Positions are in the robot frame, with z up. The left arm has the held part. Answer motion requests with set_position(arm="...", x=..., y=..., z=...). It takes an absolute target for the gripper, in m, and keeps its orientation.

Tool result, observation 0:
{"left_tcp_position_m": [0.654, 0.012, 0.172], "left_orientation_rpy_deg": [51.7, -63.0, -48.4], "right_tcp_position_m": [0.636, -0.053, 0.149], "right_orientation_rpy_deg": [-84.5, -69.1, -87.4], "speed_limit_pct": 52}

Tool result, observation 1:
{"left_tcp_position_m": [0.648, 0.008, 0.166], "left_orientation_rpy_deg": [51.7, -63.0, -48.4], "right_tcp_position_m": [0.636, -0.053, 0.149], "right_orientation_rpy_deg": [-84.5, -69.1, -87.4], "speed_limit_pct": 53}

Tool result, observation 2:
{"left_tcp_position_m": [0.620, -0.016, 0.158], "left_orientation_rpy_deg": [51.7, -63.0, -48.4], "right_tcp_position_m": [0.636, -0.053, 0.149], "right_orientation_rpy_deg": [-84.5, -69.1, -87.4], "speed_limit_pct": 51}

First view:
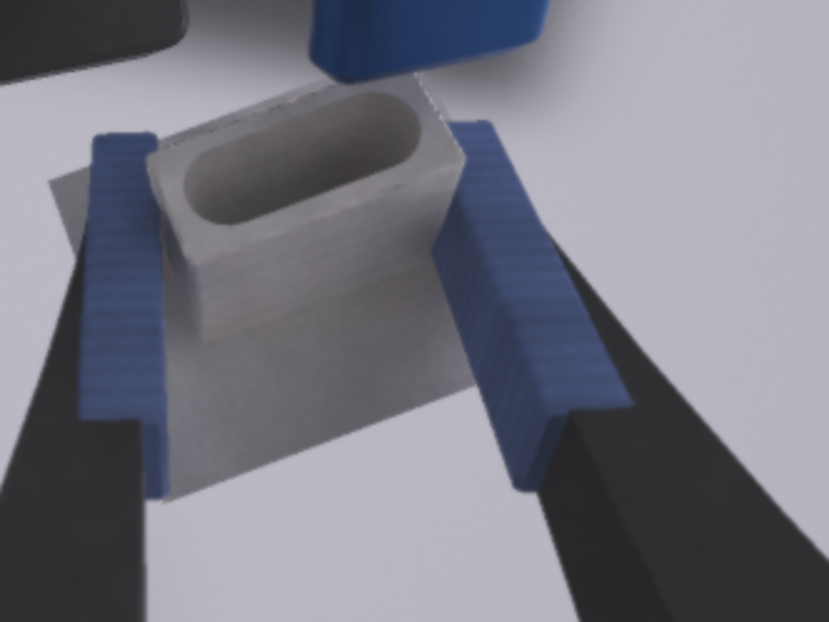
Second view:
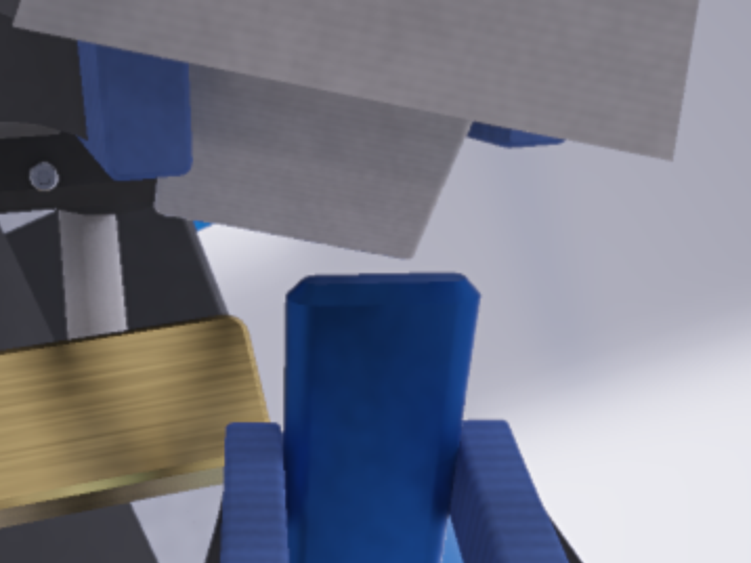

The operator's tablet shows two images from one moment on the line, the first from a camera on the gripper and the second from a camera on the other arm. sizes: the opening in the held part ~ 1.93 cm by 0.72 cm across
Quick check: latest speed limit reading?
51%
